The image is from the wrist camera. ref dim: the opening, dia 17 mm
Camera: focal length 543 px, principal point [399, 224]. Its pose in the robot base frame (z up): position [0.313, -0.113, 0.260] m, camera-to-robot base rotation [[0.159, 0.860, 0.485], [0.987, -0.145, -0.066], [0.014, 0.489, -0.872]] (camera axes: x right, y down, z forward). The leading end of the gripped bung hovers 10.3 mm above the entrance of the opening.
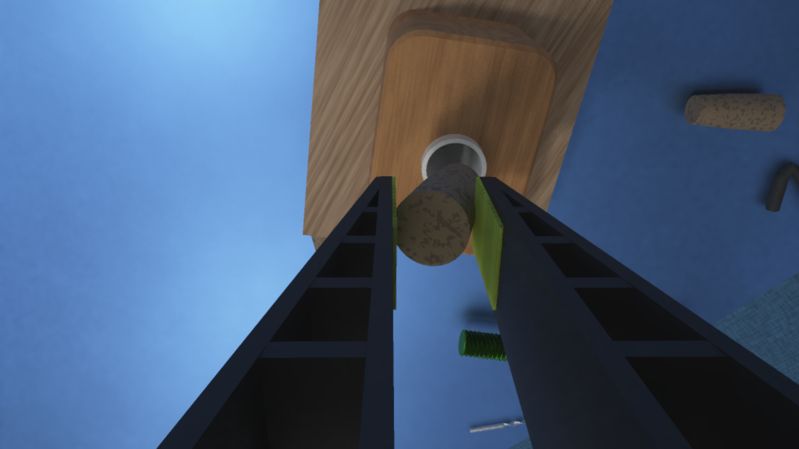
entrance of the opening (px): [454, 169]
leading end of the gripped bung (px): [457, 186]
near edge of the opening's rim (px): [447, 144]
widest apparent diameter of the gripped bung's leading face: 47 px
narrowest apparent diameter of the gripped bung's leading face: 45 px
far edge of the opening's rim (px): [460, 193]
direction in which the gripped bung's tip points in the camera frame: [0.25, -0.31, 0.92]
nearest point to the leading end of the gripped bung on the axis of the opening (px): [457, 183]
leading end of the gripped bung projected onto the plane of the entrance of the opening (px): [453, 172]
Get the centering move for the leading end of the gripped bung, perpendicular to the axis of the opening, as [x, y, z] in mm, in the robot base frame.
[-0.8, 0.2, 0.0]
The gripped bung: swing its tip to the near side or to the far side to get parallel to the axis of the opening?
near side
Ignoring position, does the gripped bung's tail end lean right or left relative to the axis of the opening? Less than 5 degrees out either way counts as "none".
left
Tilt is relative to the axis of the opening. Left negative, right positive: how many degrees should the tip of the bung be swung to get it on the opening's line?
-12°
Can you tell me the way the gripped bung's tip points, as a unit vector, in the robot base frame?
[0.22, 0.24, -0.95]
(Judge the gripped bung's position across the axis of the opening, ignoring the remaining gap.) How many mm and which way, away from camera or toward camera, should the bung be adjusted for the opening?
0.8 mm toward the camera.
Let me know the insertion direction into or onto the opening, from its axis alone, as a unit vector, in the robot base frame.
[0.00, 0.00, -1.00]
